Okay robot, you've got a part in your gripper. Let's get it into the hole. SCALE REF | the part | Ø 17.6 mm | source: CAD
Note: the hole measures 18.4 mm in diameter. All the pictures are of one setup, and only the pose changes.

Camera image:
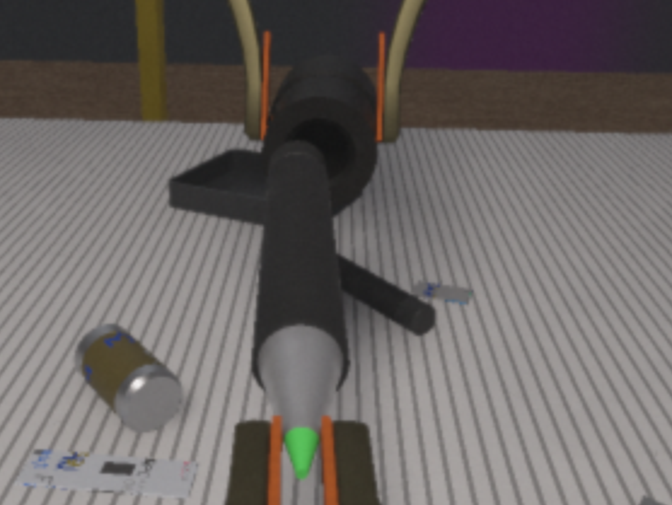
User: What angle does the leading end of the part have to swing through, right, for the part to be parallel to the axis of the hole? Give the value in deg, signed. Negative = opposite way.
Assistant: 4
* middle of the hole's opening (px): (319, 154)
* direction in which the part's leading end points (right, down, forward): [0.01, -0.36, 0.93]

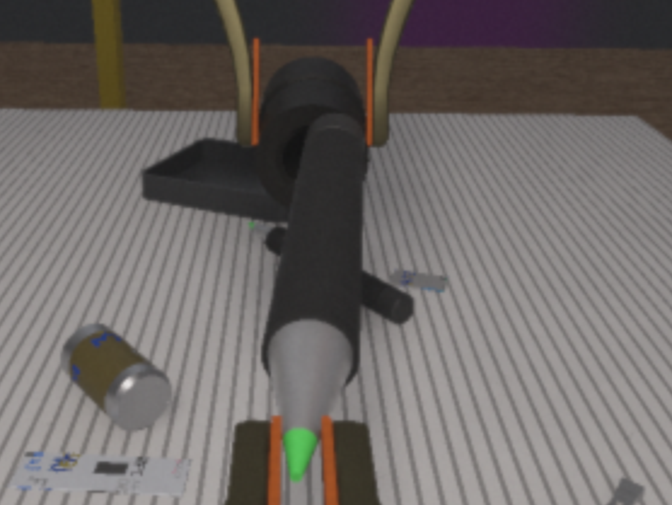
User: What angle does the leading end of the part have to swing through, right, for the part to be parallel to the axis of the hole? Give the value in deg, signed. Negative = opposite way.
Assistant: -4
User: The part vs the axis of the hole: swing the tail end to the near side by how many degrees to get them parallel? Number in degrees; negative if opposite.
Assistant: 3
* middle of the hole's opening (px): (311, 160)
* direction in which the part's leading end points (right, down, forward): [0.10, -0.42, 0.90]

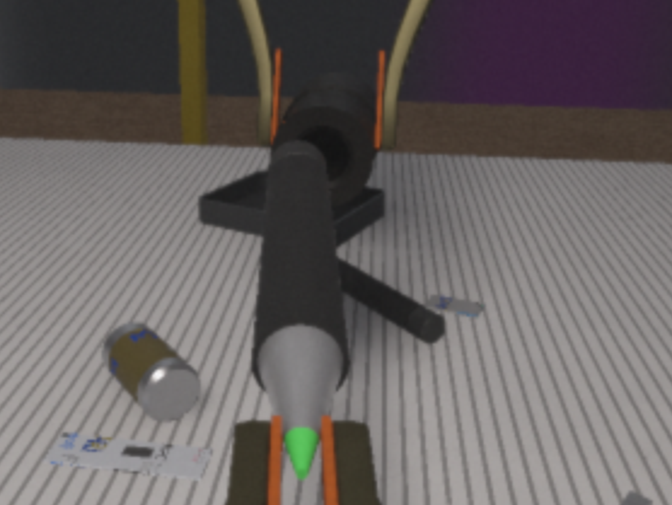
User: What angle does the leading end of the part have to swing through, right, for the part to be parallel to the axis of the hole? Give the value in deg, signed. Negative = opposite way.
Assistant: 7
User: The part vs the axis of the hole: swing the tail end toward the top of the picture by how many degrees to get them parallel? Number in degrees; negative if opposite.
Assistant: 3
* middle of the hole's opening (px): (321, 157)
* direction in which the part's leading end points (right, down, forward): [0.01, -0.36, 0.93]

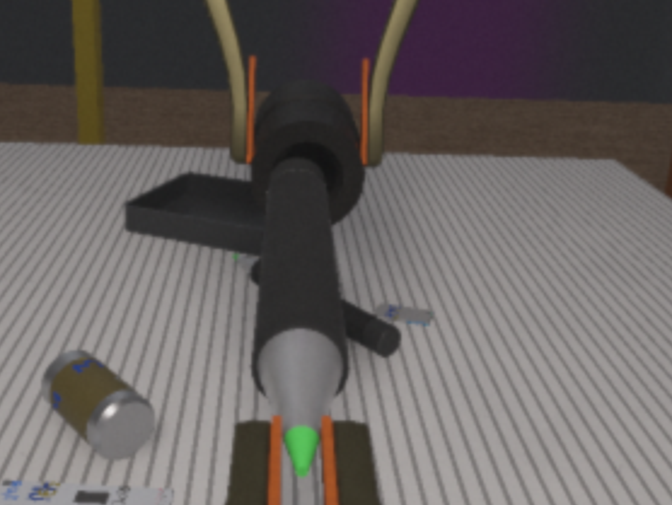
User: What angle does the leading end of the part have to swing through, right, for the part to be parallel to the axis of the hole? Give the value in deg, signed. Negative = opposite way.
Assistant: 0
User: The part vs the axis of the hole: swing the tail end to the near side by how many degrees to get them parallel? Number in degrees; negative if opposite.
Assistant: 0
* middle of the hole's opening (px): (307, 177)
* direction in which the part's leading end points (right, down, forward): [0.01, -0.32, 0.95]

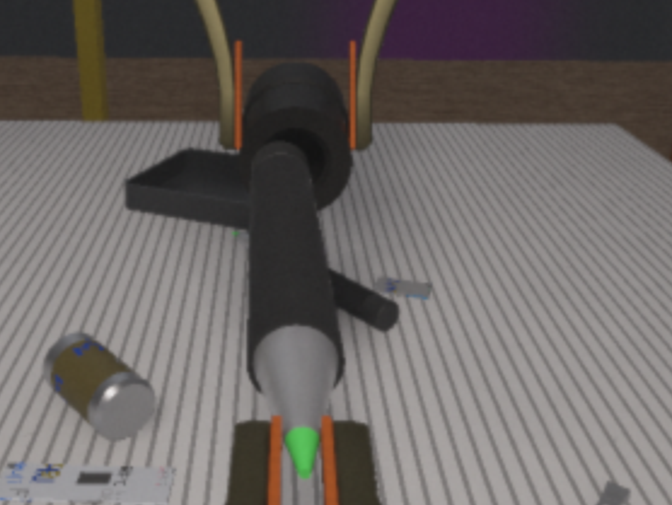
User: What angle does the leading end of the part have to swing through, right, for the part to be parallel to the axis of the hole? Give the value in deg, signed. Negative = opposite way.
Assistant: 2
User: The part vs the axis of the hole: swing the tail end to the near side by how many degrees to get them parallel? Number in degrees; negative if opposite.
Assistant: 0
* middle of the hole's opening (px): (295, 162)
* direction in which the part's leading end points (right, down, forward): [-0.03, -0.36, 0.93]

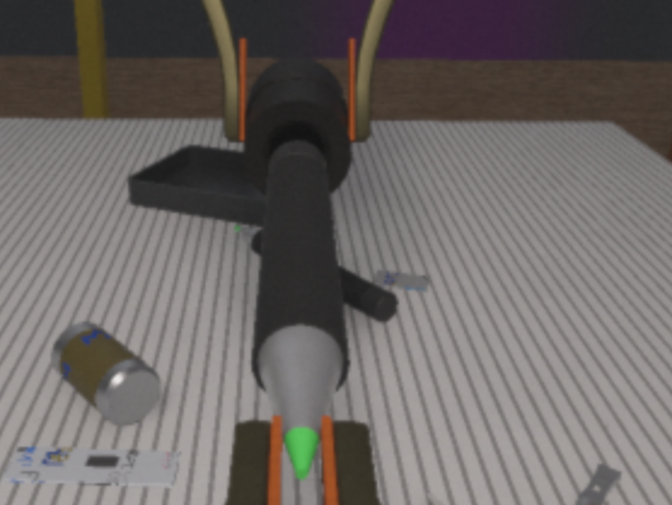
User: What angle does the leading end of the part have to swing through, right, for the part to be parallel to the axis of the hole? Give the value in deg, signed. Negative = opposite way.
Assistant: 0
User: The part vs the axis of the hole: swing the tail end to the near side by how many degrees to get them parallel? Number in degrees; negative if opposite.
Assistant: 0
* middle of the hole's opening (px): (297, 154)
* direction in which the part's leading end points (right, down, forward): [0.01, -0.36, 0.93]

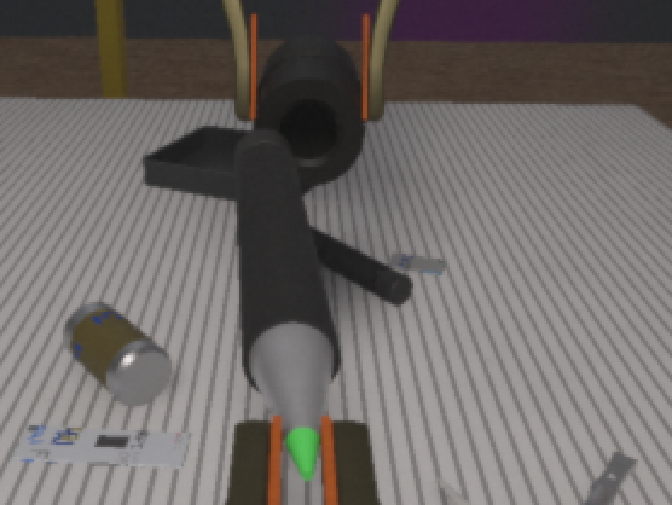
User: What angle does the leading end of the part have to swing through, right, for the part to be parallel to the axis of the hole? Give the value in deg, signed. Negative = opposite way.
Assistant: 6
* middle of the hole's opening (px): (308, 133)
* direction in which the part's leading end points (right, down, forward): [-0.06, -0.39, 0.92]
